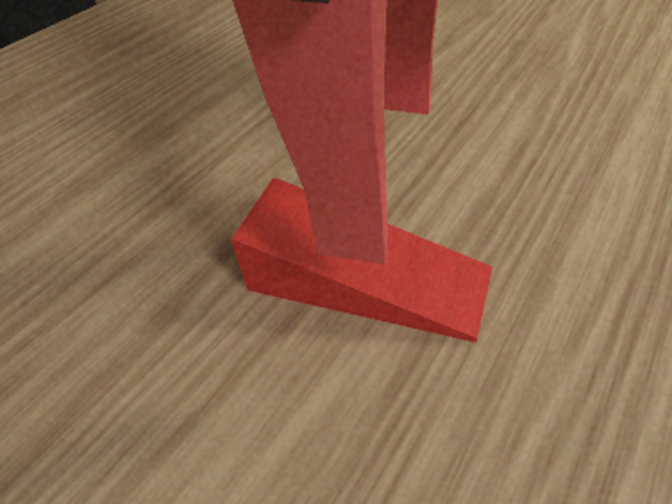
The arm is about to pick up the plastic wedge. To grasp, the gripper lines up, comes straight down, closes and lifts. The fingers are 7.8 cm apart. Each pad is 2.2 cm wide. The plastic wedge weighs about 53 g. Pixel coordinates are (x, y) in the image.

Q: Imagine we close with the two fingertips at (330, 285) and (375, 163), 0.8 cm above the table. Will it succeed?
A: No
